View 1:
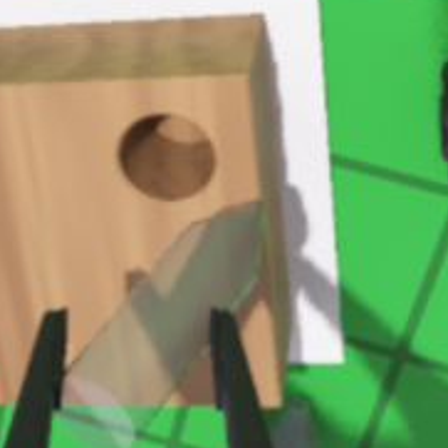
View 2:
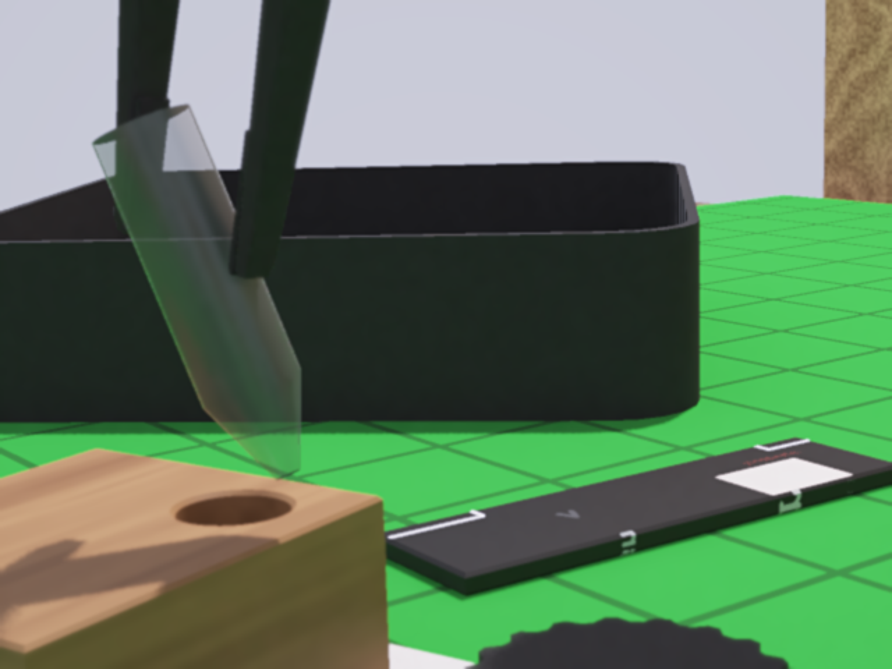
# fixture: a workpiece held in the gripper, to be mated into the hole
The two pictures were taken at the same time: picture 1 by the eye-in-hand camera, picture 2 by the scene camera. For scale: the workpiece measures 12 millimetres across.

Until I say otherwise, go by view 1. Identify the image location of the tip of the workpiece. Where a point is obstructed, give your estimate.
x=254, y=212
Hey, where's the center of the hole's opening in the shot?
x=166, y=160
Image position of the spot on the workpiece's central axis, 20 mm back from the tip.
x=185, y=298
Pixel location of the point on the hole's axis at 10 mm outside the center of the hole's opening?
x=154, y=194
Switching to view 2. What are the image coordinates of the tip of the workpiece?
x=288, y=474
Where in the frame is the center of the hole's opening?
x=233, y=507
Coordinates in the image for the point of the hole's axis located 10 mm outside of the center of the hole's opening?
x=228, y=427
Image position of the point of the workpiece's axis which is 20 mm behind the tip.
x=220, y=313
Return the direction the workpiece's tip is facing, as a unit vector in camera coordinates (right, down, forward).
[0.38, 0.92, 0.05]
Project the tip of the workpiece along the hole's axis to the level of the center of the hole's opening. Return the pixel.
x=291, y=534
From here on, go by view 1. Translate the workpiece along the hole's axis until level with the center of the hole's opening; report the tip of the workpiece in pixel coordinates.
x=259, y=187
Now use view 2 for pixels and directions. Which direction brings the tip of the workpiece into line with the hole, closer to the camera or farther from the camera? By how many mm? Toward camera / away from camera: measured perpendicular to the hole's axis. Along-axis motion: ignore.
12.4 mm farther
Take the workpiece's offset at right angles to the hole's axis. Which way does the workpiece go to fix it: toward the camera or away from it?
Away from the camera, 12.4 mm.
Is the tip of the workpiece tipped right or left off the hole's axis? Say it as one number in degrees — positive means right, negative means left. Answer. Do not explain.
20
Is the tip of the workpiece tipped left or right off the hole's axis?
right
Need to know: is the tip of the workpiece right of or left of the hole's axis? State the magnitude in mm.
6.7 mm right
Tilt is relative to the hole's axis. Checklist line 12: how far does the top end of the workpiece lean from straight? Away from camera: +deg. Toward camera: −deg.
10°
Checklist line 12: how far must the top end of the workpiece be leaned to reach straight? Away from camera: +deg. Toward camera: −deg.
-10°
